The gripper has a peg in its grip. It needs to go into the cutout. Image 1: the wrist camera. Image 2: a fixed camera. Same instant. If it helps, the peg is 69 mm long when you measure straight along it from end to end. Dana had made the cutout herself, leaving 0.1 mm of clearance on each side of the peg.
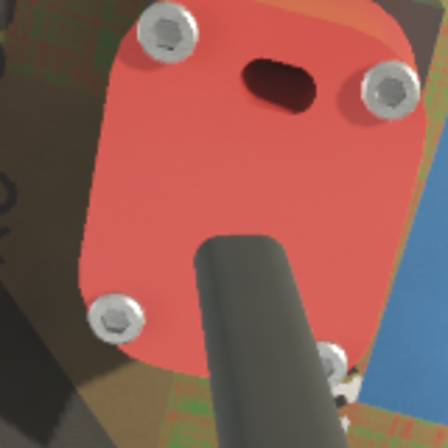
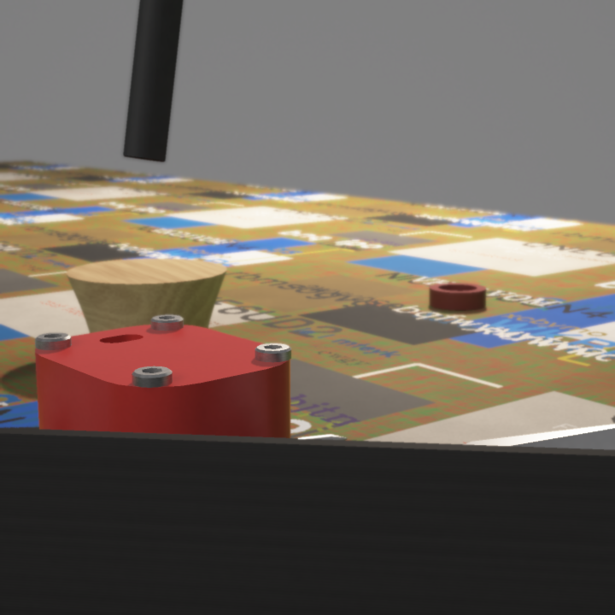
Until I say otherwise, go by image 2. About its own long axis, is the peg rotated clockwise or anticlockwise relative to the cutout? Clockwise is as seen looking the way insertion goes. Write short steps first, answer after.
Across its tip, its midline runs from (127, 156) to (160, 162)
Matched to the cutout, that would run from (123, 156) to (164, 162)
So it's rolled about 12° anticlockwise
Final answer: anticlockwise
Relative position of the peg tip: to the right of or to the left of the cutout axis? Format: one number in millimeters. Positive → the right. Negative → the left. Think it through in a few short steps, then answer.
Tip at (144, 159), cutout at (121, 338)
Gap along the axis ≈ 34.8 mm
Pushed straight in, it lands at (150, 346)
Its miss has a component of 28.6 px to the right
Scale that way ≈ 5.31 px/mm
Offset = 28.6 / 5.31 = 5.4 mm
Final answer: 5.4
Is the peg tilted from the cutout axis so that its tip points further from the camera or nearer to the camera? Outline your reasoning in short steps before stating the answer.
If it were straight, the peg would be seen about 87° from end-on
It's seen about 91° from end-on
Its tail end leans 91 - 87 = 4° further from the camera, so its tip points nearer to the camera
Final answer: nearer
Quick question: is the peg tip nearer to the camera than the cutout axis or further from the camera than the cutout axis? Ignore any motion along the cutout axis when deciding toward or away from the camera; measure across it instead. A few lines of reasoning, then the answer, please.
Tip at (144, 159), cutout at (121, 338)
Gap along the axis ≈ 34.8 mm
Pushed straight in, it lands at (150, 346)
Its miss has a component of 9.2 px nearer to the camera
Scale that way ≈ 1.17 px/mm
Offset = 9.2 / 1.17 = 7.9 mm
Final answer: nearer
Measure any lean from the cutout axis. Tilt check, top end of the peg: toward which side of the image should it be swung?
Left
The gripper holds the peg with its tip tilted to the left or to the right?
The tip is tilted to the left.
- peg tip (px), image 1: (240, 260)
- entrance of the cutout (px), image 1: (277, 86)
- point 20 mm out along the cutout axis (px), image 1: (266, 124)
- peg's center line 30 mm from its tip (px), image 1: (273, 405)
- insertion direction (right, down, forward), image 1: [-0.03, -0.43, 0.90]
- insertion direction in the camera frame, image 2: [0.00, 0.98, 0.19]
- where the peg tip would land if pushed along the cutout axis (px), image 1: (264, 168)
